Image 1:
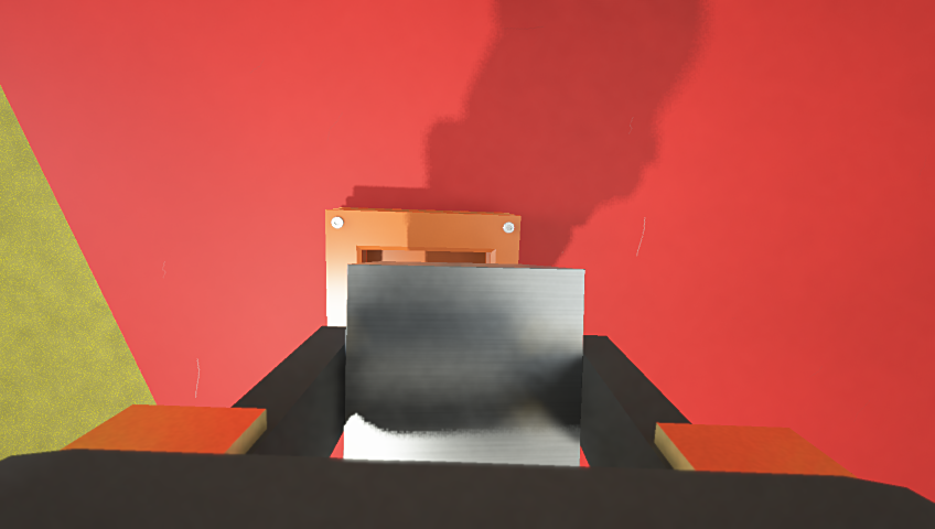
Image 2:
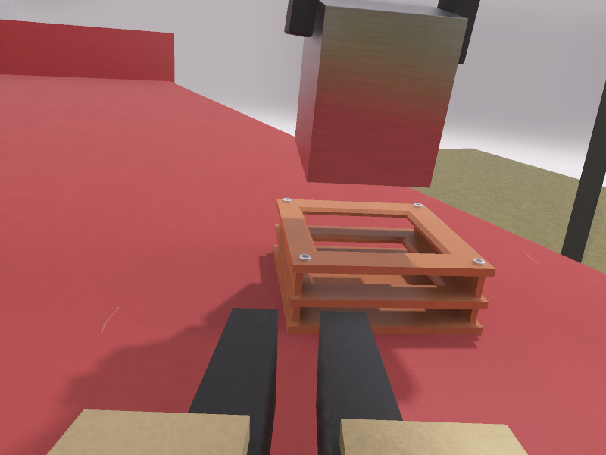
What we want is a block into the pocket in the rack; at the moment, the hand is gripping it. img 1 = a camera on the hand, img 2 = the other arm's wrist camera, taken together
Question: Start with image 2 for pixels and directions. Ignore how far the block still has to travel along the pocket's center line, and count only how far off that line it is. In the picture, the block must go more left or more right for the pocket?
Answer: More right
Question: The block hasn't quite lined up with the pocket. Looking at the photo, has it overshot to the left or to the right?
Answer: It has overshot to the left.
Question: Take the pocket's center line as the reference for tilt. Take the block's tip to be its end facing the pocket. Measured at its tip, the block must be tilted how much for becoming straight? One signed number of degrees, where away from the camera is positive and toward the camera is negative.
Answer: -8°
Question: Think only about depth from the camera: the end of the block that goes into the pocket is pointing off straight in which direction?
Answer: Away from the camera
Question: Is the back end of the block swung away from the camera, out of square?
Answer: No
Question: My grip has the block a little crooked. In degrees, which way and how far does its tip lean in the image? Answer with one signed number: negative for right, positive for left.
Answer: 2°
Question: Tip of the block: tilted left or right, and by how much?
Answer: Left by 2°
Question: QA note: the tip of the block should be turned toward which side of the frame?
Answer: Right
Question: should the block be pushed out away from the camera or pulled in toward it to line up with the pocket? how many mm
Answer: pushed out away from the camera, 5.6 mm
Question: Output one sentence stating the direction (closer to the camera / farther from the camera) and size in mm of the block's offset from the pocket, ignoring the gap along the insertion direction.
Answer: The block is 5.6 mm closer to the camera.
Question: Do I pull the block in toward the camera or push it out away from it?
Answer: Push it out away from the camera, 5.6 mm.
